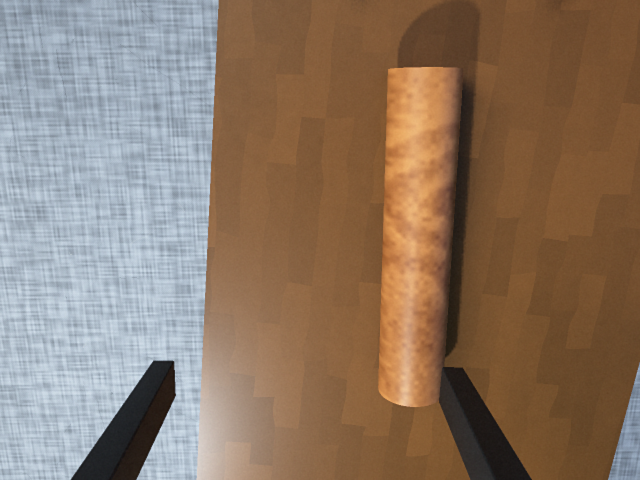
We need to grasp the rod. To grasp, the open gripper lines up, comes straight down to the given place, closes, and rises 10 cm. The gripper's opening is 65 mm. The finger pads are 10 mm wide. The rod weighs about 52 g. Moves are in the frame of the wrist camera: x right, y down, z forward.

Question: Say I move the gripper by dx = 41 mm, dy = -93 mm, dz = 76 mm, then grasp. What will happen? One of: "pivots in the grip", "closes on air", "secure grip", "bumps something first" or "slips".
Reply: secure grip
